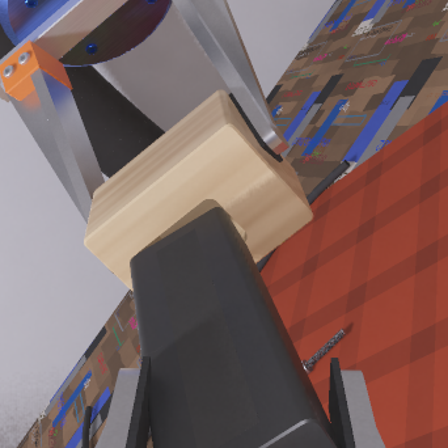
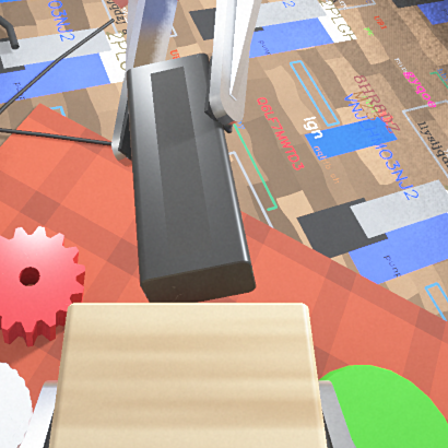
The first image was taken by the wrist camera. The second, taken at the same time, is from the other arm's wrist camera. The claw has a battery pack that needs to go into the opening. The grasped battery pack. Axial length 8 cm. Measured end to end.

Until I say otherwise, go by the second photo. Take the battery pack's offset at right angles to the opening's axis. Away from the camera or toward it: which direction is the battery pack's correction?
Away from the camera.

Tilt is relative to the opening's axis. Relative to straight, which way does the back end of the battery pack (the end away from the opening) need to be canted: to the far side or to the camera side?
Camera side

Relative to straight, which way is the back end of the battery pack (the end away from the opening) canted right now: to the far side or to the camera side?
Far side

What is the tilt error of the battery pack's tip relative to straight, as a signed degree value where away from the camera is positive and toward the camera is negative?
-2.0°

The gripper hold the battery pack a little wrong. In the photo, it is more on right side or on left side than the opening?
Left side

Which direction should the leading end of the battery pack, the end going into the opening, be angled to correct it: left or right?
left

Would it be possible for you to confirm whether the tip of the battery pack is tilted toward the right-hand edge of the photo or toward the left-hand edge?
It is tilted toward the right-hand edge.
